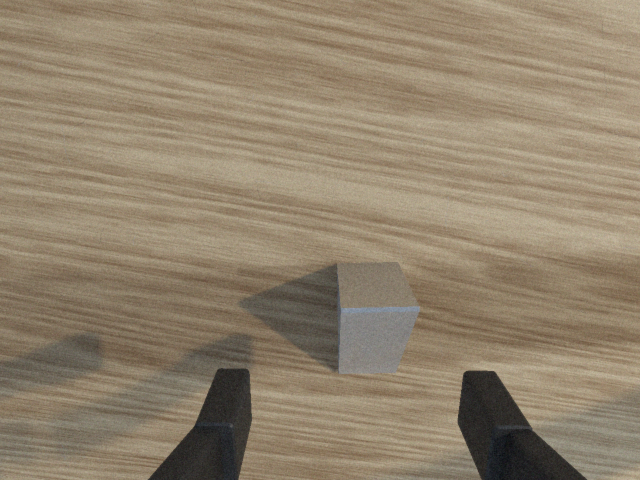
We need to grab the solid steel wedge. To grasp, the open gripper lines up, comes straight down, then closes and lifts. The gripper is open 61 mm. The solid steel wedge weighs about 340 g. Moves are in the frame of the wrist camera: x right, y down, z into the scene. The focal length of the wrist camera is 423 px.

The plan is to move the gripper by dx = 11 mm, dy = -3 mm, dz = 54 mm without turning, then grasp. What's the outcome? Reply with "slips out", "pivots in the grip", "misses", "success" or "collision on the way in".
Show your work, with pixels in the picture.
Open fingertips: (297, 340) and (442, 341)
Their height above the table: 31 mm
Way in: clear.
The fingers overlap it by 6 mm from their tips.
Width at the pads: 29 mm
Once gripped, the pads press on it head-on.
Weight: about 340 g
Center of mass: (370, 318), 2 mm horizontally from the middle of where it's gripped
The pads can hold that.
Answer: success

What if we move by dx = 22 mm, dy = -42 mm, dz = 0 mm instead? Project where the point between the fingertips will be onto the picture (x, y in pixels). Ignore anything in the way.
(431, 254)
